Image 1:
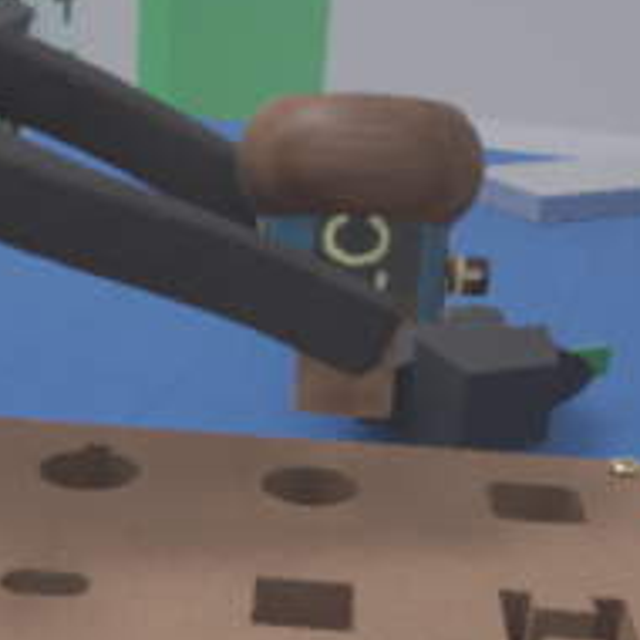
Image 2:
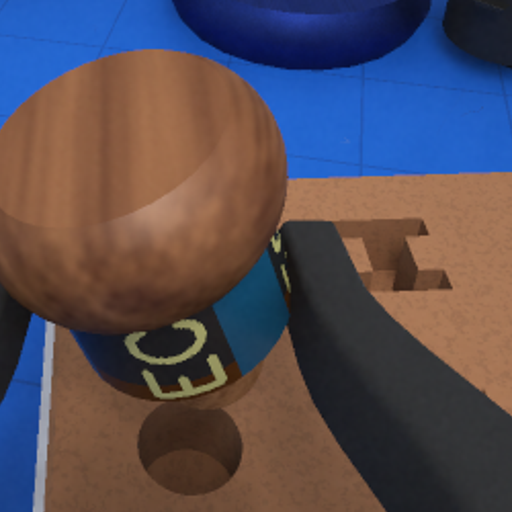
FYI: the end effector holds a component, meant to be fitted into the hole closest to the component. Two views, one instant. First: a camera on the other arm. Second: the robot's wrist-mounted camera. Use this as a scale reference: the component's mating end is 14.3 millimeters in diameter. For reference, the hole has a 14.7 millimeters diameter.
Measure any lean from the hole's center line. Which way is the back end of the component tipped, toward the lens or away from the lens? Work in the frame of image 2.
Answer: Toward the lens

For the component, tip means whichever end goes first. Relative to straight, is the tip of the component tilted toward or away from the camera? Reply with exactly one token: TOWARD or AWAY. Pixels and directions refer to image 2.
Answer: AWAY

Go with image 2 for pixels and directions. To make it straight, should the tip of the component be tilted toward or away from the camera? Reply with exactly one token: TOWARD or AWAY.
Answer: TOWARD

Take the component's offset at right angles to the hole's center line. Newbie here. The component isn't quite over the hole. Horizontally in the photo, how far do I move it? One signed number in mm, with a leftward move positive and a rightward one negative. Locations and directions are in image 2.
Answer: +3 mm

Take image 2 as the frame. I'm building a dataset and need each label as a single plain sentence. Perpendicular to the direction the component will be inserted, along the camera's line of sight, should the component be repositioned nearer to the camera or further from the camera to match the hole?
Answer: It should be repositioned nearer to the camera.

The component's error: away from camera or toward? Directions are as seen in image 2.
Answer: Away from the camera.

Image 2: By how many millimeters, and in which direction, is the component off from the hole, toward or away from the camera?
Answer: 4 mm away from the camera

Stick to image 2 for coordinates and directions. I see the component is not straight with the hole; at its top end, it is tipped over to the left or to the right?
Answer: It is tipped to the left.

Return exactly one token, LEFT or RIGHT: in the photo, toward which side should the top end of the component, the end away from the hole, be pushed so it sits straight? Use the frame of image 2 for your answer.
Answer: RIGHT
